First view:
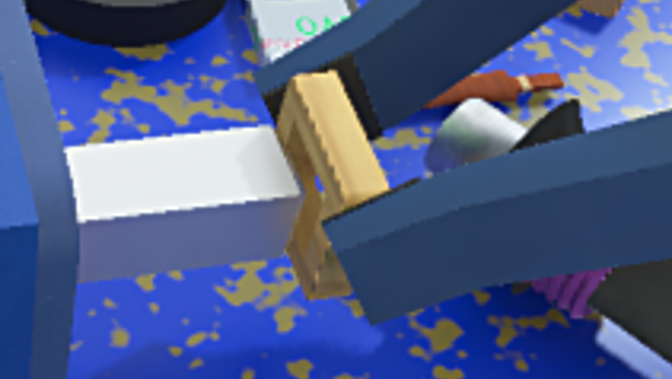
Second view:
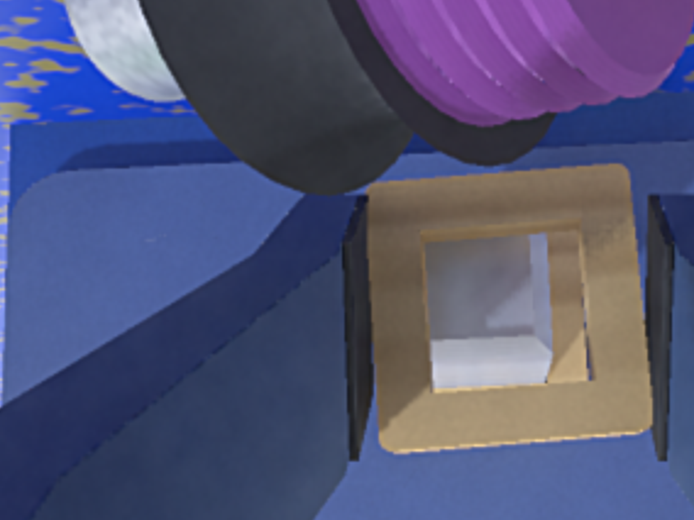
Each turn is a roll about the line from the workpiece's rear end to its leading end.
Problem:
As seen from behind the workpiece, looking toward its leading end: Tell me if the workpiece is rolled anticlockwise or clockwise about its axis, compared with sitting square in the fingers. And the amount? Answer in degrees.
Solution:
5° anticlockwise
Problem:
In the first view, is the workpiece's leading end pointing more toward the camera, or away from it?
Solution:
toward
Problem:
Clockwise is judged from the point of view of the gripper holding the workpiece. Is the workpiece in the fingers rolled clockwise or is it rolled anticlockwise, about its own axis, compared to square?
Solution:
anticlockwise
